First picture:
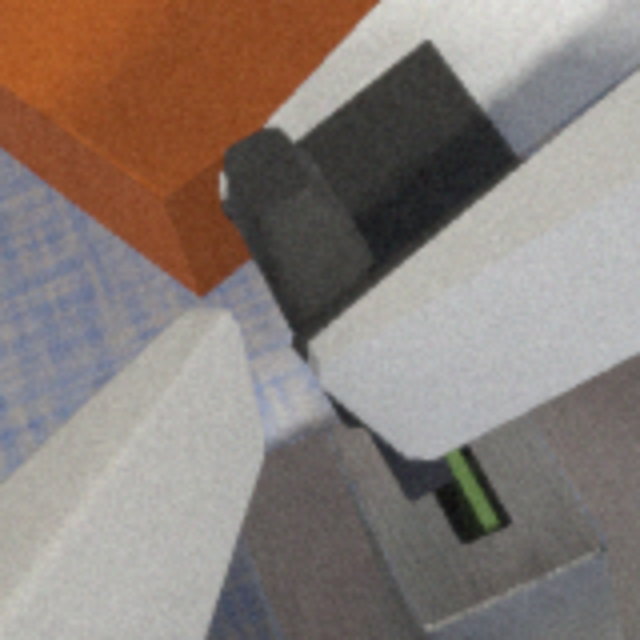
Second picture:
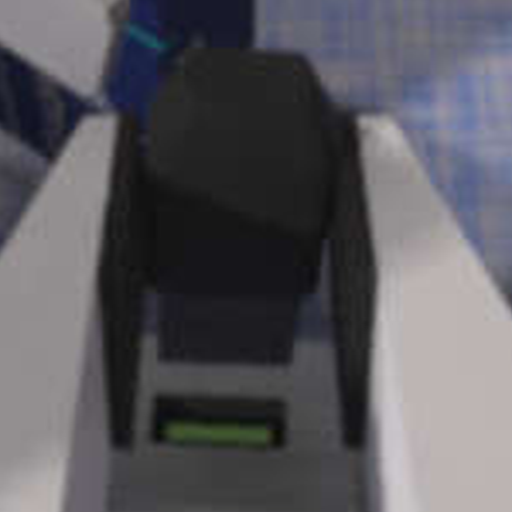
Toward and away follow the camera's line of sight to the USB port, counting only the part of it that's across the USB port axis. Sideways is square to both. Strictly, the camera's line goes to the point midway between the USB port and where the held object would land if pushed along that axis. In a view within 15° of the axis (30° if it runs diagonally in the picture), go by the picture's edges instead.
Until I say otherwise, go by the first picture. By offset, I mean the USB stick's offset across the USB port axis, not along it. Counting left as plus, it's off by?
3.7 mm

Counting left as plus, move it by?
-3.7 mm

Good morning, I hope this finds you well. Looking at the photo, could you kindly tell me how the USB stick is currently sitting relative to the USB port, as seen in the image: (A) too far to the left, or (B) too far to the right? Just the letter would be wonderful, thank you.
A

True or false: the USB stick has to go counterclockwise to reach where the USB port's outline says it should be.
False.

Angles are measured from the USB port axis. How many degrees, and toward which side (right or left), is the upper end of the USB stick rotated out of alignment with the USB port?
7° to the left

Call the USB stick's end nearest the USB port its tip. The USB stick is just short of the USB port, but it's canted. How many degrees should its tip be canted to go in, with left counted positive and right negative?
+7°
